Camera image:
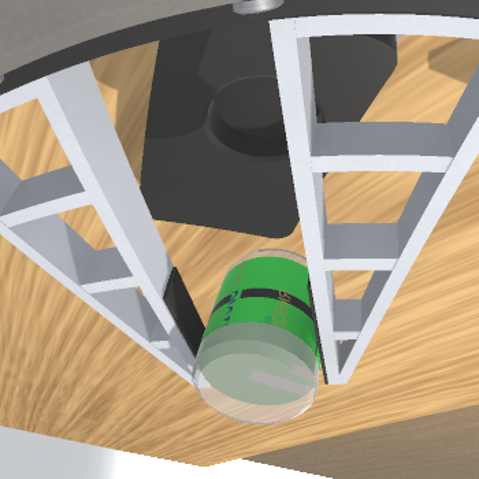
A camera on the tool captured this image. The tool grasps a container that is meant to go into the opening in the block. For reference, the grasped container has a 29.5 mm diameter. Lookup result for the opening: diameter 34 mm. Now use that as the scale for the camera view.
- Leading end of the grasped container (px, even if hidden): (277, 287)
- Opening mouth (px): (263, 122)
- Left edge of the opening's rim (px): (206, 118)
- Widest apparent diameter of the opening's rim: 114 px
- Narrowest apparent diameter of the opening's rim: 80 px
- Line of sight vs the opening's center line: 41°
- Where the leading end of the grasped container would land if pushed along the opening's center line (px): (291, 162)
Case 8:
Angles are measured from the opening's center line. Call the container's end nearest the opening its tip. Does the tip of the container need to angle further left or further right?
Further left
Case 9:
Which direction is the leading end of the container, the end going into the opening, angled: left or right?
right
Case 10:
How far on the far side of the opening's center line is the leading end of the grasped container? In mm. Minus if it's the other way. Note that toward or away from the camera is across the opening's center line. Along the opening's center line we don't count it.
16.7
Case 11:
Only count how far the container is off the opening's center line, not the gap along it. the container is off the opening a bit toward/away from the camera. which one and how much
away, 16.7 mm
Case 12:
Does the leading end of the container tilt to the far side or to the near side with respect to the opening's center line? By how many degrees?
Far side, 20°
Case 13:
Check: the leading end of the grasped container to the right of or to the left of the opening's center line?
Right
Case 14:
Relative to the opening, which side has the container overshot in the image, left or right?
Right
